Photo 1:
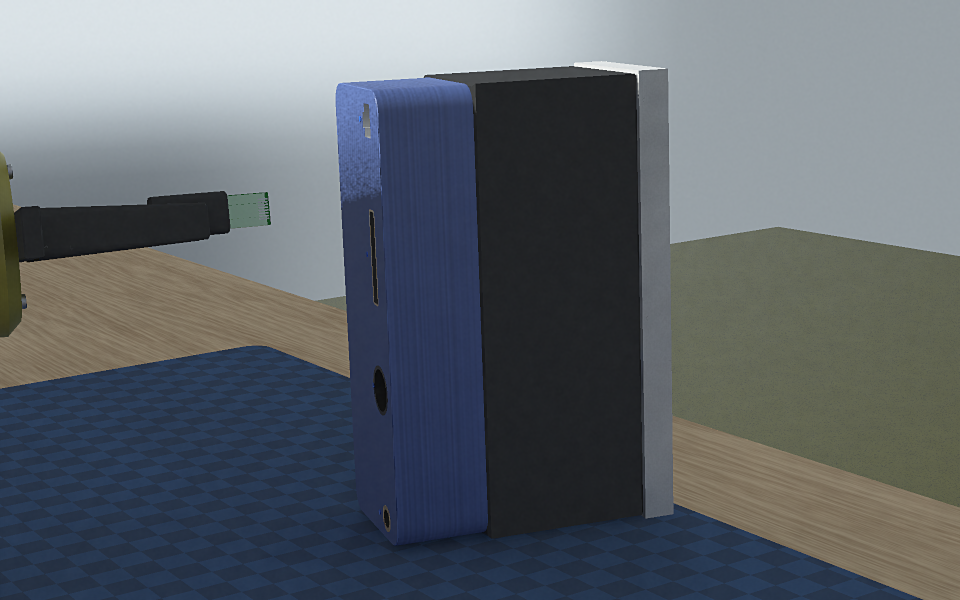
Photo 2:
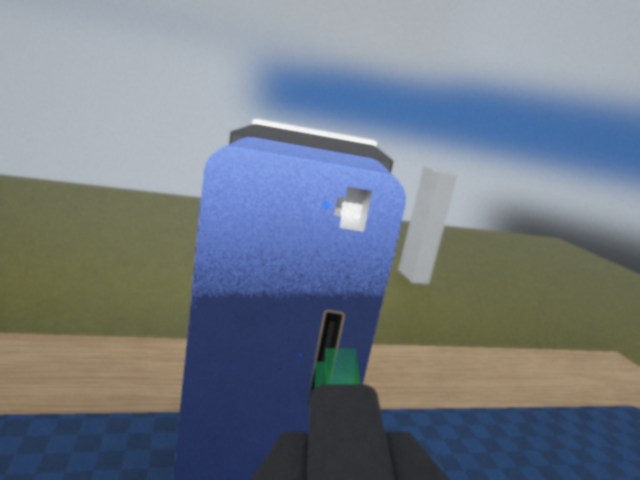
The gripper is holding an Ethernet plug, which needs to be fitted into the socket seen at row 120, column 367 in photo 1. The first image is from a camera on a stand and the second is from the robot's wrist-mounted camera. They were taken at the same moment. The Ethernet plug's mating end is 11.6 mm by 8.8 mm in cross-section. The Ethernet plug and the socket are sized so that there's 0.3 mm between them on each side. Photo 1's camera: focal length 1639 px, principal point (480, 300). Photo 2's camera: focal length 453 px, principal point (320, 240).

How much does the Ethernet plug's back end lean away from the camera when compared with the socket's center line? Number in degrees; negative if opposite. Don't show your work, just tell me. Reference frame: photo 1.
0.0

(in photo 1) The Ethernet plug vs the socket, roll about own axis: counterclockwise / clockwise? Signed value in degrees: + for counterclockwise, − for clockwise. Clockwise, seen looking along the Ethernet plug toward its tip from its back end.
10.0

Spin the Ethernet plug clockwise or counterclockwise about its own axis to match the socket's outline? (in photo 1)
clockwise

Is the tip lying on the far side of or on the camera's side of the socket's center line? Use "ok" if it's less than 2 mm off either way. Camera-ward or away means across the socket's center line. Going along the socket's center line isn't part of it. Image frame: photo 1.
far side
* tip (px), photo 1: (267, 208)
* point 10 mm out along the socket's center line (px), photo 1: (340, 122)
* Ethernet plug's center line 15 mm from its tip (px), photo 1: (225, 212)
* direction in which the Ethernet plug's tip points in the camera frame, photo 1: [0.94, -0.10, 0.32]
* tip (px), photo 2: (340, 371)
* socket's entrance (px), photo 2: (355, 209)
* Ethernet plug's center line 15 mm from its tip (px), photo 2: (343, 415)
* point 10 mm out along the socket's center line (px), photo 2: (358, 218)
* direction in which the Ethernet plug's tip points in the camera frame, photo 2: [0.00, -0.29, 0.96]
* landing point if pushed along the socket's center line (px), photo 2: (334, 300)
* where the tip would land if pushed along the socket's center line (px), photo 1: (370, 200)
